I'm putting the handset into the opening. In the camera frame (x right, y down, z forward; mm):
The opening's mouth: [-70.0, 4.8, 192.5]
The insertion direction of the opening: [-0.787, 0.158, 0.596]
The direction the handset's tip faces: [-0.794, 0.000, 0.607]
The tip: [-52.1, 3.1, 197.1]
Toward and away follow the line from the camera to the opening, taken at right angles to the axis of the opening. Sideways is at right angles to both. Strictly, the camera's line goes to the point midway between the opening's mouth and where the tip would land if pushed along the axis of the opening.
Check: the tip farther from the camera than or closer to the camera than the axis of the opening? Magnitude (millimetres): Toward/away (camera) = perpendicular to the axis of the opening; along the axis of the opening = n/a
Farther, 14.2 mm
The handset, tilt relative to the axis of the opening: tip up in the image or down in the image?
Up
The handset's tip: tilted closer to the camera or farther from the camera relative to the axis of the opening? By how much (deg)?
Farther, 2°
